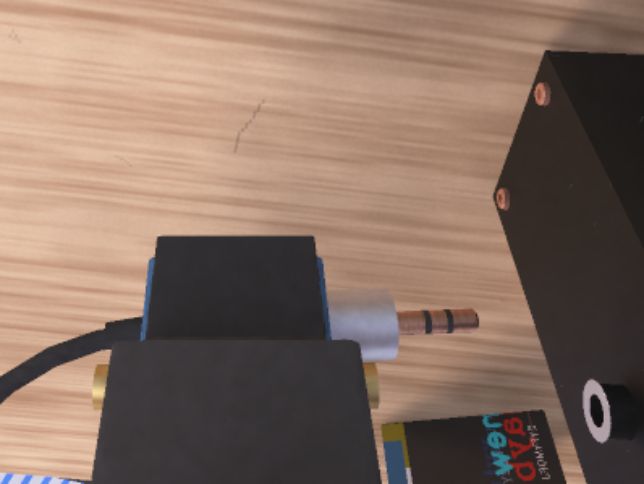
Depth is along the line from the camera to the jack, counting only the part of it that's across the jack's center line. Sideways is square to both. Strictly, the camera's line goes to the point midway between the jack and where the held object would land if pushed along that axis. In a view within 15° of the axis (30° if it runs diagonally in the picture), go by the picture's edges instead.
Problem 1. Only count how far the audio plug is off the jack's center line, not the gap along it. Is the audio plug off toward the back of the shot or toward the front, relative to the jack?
Toward the back
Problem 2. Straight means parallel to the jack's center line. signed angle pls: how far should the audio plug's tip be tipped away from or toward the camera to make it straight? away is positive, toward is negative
-2°
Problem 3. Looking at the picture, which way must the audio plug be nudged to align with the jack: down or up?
Down
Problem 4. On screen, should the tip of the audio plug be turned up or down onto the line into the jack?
down
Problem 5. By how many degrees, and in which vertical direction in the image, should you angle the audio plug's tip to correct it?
4° down
